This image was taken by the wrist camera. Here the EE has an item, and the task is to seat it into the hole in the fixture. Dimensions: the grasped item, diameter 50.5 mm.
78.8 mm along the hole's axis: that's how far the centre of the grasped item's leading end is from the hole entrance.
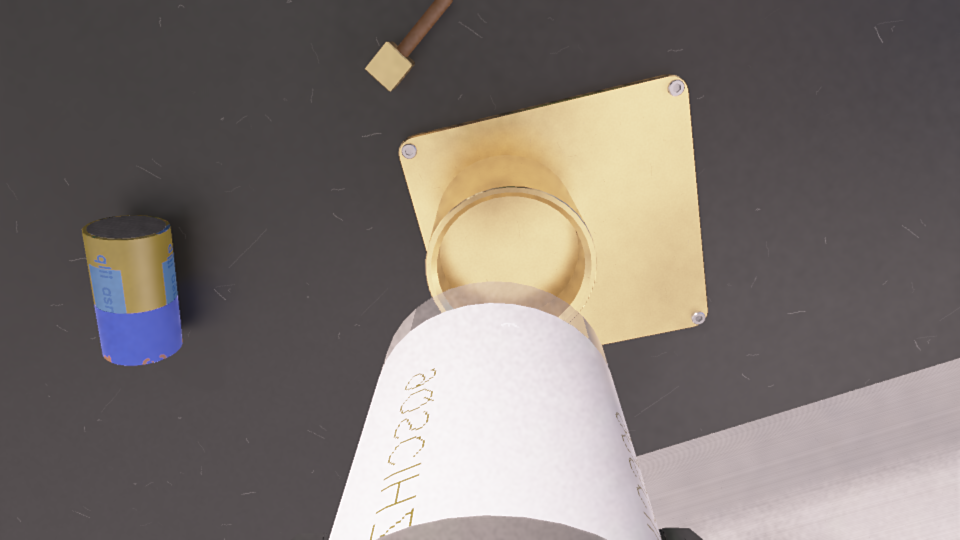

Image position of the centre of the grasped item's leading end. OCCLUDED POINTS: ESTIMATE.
[495, 374]
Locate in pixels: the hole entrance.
[511, 270]
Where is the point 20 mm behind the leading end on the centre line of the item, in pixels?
[495, 434]
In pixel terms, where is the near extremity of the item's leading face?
[487, 285]
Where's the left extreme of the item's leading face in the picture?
[396, 380]
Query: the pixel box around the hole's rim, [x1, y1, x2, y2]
[437, 198, 585, 335]
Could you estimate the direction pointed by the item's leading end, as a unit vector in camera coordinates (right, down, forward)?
[0.03, -0.43, 0.90]
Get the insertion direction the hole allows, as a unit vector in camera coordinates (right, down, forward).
[0.01, -0.39, 0.92]
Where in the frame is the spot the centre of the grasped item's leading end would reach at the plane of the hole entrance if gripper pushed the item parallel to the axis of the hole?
[491, 252]
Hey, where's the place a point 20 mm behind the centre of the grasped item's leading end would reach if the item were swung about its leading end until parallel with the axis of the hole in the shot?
[497, 430]
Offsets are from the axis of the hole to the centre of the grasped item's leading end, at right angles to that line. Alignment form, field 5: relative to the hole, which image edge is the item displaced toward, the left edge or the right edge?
Left edge
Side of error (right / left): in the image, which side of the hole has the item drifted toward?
Left
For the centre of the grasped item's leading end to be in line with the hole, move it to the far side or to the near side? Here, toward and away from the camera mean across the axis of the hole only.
Far side
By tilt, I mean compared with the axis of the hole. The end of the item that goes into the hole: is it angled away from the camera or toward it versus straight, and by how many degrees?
Toward the camera, 3°
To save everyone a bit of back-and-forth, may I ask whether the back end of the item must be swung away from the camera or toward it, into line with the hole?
Toward
